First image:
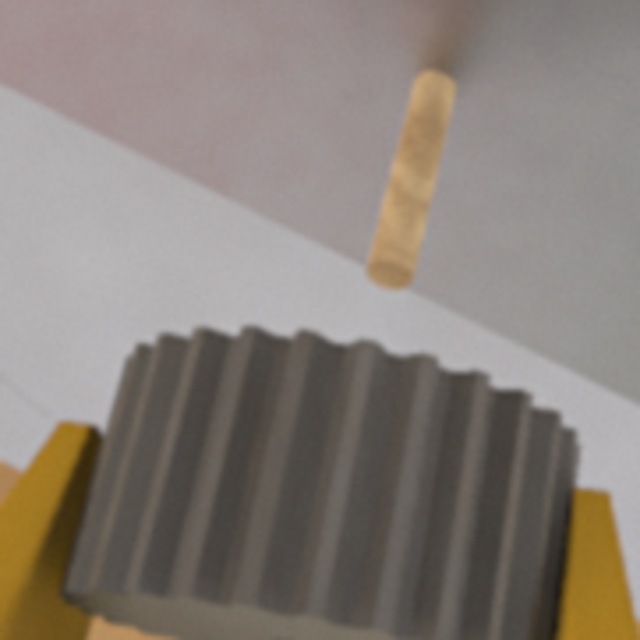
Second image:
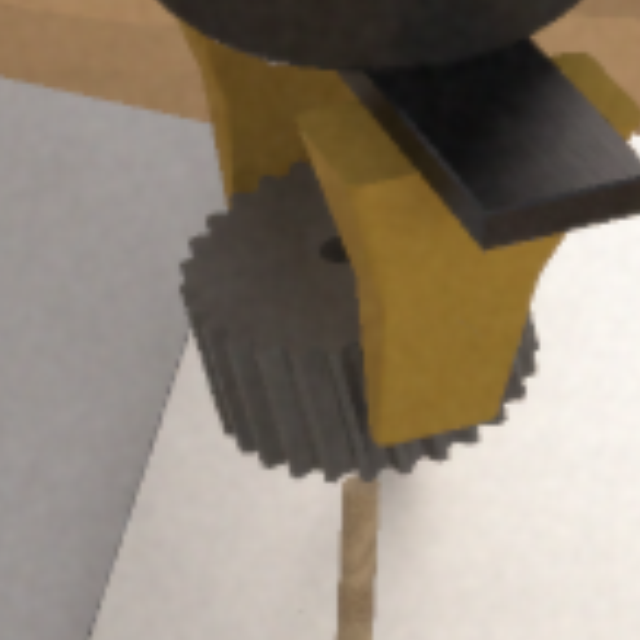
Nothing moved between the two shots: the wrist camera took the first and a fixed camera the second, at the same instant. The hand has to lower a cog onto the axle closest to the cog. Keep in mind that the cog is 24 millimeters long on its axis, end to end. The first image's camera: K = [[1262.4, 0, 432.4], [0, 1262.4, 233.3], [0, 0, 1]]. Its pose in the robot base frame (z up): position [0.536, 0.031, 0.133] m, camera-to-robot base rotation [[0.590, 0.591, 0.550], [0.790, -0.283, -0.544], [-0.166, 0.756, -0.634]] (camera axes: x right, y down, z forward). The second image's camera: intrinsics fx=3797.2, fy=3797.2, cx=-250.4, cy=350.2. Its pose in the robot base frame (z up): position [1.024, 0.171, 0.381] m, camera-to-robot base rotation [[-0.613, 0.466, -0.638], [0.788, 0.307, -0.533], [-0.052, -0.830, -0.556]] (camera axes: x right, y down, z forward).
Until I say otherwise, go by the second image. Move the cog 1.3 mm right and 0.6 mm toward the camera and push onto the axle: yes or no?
No. That move goes the wrong way. Swing the cog's back end 14 degrees right and 6 degrees away from the camera, pivoting on its leading end. Shift the cog 1.3 mm left and 0.6 mm toward the camera. Then guide it straight on.
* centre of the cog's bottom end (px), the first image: (352, 414)
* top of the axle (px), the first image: (389, 274)
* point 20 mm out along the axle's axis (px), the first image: (353, 422)
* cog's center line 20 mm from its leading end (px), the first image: (313, 609)
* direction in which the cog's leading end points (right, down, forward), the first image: [0.17, -0.89, 0.42]
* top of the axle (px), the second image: (361, 485)
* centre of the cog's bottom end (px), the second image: (375, 373)
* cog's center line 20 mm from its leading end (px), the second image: (347, 268)
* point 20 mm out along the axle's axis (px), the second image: (366, 374)
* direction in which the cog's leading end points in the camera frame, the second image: [0.30, 0.76, 0.58]
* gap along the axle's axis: 19.9 mm
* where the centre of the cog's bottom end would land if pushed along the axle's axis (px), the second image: (370, 483)
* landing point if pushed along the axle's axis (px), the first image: (388, 266)
